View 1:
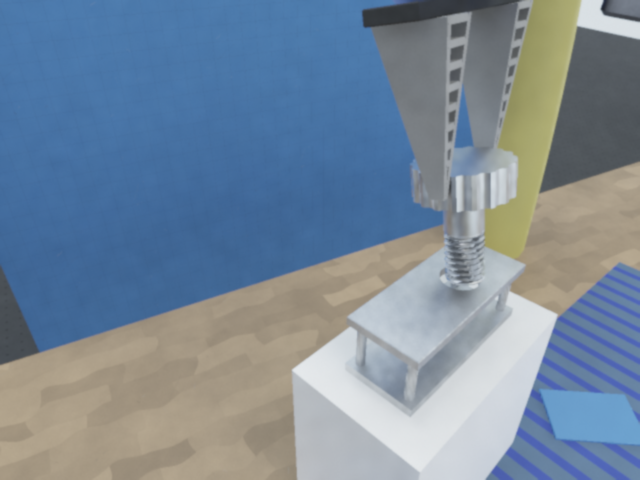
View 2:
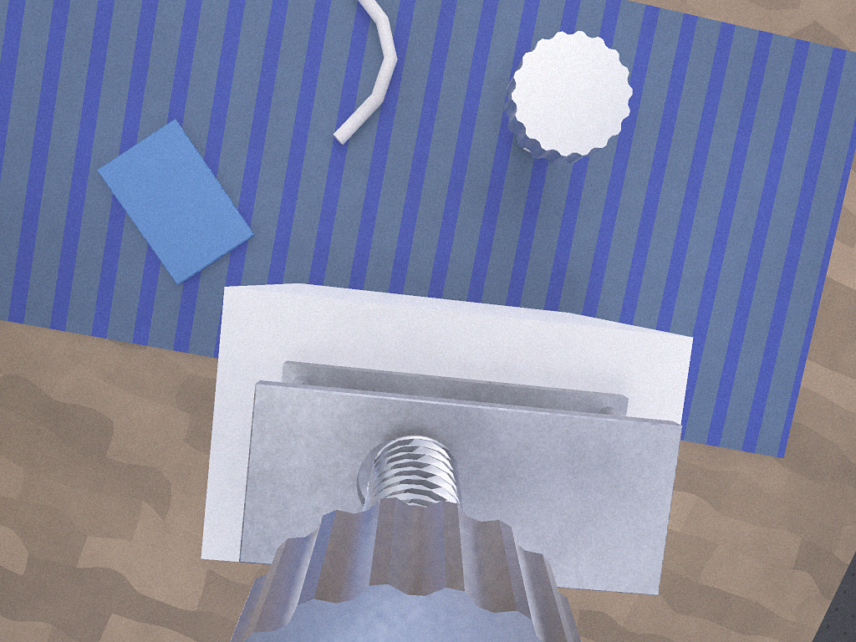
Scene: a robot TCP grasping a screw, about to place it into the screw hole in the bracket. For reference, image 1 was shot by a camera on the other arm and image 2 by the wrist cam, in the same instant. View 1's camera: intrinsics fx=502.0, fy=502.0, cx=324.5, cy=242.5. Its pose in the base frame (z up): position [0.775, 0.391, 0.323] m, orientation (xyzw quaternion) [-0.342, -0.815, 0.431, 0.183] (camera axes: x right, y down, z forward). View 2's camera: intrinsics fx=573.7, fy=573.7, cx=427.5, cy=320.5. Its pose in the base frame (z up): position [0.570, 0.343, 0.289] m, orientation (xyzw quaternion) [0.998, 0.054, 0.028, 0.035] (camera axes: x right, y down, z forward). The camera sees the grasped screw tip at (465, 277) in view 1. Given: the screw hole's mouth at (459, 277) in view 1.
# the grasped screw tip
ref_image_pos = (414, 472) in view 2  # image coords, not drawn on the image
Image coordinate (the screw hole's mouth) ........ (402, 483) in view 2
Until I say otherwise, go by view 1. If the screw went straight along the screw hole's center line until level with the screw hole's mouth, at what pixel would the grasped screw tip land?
(463, 282)
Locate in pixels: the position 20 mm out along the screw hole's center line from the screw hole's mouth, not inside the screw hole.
(465, 245)
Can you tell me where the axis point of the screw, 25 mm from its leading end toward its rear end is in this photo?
(463, 232)
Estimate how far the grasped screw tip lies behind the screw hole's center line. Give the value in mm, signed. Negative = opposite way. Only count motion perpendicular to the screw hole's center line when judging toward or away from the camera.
-4
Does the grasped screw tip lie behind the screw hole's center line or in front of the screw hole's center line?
in front
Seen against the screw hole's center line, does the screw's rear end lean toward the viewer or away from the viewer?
away
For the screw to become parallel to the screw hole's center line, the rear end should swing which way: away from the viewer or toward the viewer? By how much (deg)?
7 deg toward
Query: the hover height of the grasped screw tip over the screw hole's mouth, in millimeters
4
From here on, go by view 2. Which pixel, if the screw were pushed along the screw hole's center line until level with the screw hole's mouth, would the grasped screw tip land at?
(414, 467)
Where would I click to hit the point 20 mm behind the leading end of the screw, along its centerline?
(412, 529)
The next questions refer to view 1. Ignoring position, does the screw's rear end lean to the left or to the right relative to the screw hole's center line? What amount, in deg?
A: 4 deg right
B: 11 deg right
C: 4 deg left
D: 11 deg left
D
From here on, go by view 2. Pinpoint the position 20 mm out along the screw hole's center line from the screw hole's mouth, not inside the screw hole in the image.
(403, 519)
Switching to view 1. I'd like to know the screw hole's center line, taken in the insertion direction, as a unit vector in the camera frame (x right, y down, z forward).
[0.00, 0.83, 0.56]
